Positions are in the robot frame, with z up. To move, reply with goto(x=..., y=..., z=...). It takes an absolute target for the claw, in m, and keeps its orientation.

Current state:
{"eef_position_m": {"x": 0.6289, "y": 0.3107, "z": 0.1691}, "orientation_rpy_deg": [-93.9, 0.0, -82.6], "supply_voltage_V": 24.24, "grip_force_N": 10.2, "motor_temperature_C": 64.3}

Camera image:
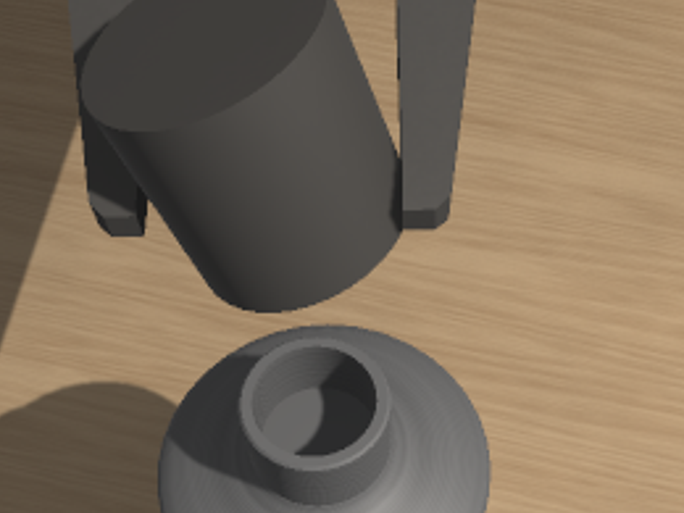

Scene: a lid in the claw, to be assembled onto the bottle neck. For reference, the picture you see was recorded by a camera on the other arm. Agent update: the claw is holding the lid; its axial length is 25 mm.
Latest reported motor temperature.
64.3 C
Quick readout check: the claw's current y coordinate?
0.3107 m
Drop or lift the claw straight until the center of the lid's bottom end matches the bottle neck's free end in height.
goto(x=0.6289, y=0.3107, z=0.1403)
